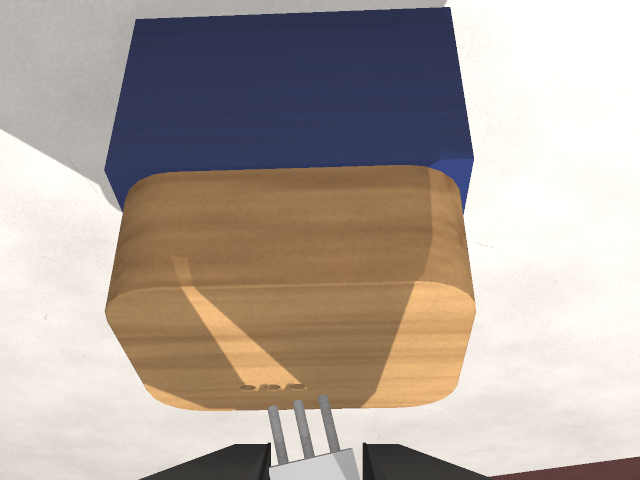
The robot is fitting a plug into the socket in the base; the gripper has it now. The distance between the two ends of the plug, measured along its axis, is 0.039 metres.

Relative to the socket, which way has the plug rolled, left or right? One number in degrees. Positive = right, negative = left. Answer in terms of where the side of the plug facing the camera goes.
3

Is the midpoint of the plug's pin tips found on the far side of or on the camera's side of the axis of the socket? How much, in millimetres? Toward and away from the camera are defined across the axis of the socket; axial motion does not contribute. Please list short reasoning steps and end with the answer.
Tip at (297, 401), socket at (272, 388)
Gap along the axis ≈ 3.9 mm
Pushed straight in, it lands at (297, 382)
Its miss has a component of 5.5 px towards the camera
Scale that way ≈ 2.02 px/mm
Offset = 5.5 / 2.02 = 2.7 mm
Final answer: camera's side, 2.7 mm

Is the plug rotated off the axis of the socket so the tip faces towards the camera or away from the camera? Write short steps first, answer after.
If it were straight, the plug would be seen about 68° from end-on
It's seen about 77° from end-on
Its rear end leans 77 - 68 = 9° away from the camera, so its tip points towards the camera
Final answer: towards

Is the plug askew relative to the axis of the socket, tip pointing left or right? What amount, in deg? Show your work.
Tip at (297, 401)
10 mm back along its center line: (308, 452)
If it were straight, that would be at (296, 451)
The difference has a component of 12.0 px right
At about 5.23 px/mm, that's 12.0 / 5.23 = 2.3 mm
Its rear end leans asin(2.3 / 10) = 13° that way, so its tip points left
Final answer: left, 13°

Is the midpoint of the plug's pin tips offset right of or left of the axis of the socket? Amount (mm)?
right, 5.0 mm

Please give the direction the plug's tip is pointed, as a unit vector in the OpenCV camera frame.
[-0.22, -0.88, 0.42]

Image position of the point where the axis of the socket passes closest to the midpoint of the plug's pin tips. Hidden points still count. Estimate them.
(272, 406)

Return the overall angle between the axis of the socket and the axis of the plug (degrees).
16°
